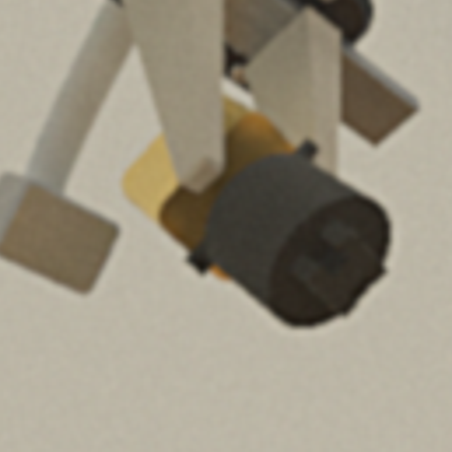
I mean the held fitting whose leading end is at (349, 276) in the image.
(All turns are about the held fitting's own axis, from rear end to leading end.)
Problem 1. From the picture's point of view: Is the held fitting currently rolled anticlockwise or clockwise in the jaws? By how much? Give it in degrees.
Clockwise, 12°
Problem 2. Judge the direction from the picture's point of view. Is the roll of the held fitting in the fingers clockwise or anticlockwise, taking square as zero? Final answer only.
Clockwise
